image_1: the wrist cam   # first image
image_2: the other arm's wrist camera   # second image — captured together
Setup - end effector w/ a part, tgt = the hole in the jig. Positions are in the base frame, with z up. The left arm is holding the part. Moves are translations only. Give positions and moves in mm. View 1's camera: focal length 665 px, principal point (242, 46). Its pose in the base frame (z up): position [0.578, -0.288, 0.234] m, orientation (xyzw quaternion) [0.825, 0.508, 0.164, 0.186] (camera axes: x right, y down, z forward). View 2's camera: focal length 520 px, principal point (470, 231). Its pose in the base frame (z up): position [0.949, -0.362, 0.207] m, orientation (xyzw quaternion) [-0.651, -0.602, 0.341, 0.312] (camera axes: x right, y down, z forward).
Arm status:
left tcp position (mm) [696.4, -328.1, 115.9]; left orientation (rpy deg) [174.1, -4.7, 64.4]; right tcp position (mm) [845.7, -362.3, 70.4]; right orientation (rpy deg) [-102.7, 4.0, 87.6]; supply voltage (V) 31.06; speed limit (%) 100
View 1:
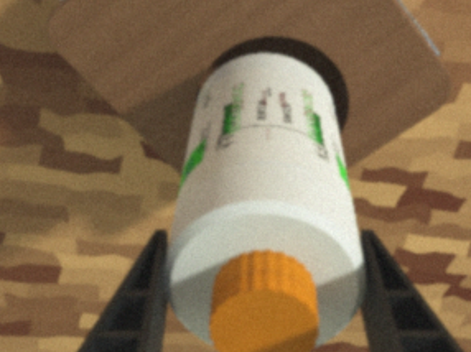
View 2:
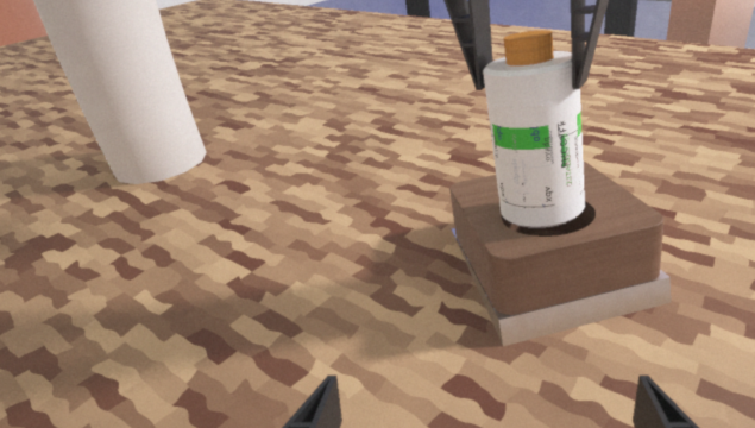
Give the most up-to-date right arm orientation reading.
[-102.7, 4.0, 87.6]
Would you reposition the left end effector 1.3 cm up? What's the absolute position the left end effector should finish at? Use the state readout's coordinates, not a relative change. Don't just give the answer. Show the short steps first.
Now at [696.4, -328.1, 115.9]
Move by [0.0, 0.0, 13.0]
x: 696.4 + 0.0 = 696.4
y: -328.1 + 0.0 = -328.1
z: 115.9 + 13.0 = 128.9
Answer: [696.4, -328.1, 128.9]
